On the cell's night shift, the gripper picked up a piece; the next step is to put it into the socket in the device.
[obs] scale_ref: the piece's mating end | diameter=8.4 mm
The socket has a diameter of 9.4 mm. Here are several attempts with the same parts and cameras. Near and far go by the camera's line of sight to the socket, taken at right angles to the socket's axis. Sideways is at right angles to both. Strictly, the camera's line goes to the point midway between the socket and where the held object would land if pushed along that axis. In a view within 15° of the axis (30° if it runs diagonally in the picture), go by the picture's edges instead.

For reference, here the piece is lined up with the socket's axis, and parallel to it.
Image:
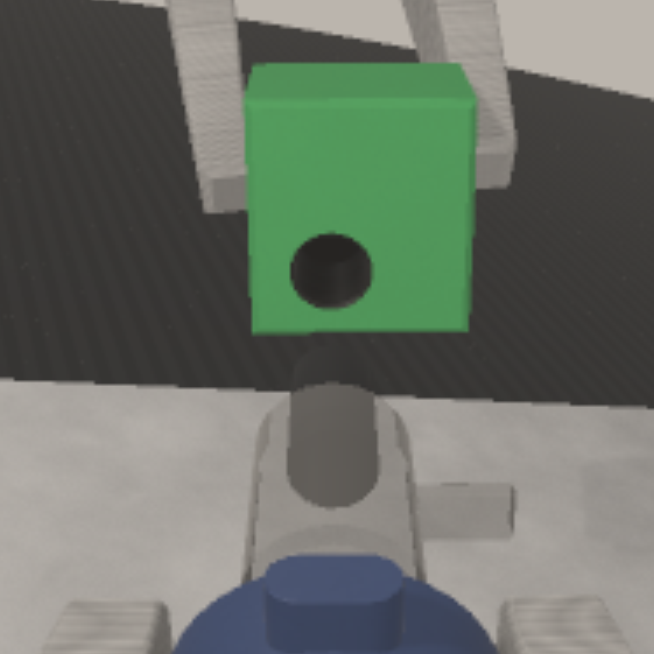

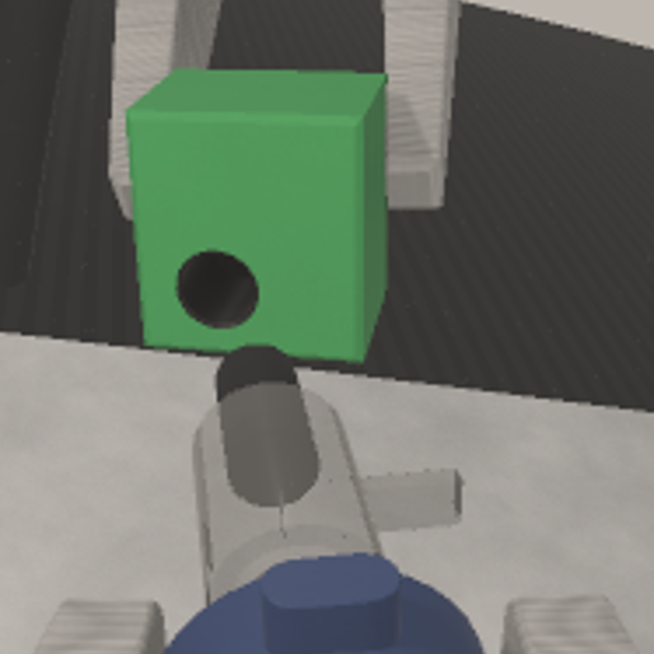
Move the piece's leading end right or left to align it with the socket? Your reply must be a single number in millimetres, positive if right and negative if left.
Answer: -8.5
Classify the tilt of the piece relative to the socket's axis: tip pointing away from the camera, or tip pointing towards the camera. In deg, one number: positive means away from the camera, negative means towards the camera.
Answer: 9
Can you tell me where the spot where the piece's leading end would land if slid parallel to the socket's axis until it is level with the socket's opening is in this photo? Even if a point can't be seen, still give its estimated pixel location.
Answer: (297, 290)
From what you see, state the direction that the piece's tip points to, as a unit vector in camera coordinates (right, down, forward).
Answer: [-0.14, -0.49, 0.86]

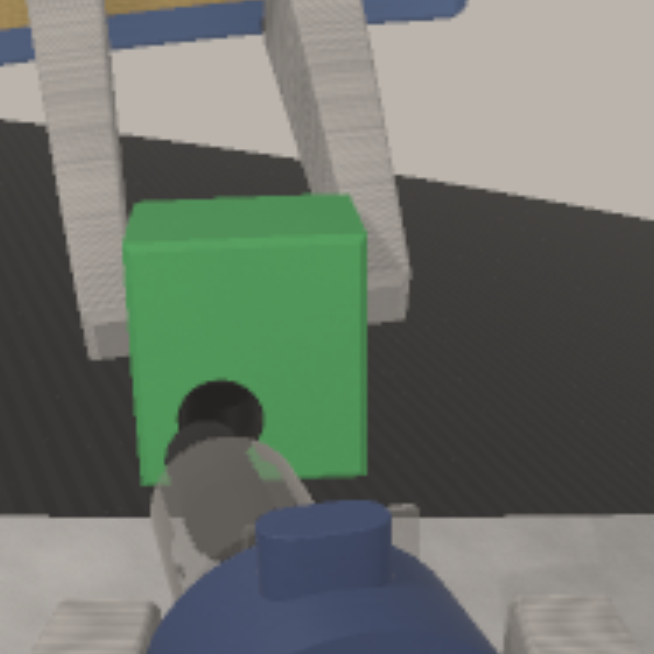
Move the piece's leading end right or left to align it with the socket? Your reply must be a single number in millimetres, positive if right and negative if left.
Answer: 1.8
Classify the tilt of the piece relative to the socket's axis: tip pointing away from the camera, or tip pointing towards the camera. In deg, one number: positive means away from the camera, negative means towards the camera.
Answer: 6
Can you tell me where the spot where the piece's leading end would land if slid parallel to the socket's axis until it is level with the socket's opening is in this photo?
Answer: (205, 394)
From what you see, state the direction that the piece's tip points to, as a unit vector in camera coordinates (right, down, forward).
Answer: [-0.24, -0.29, 0.92]
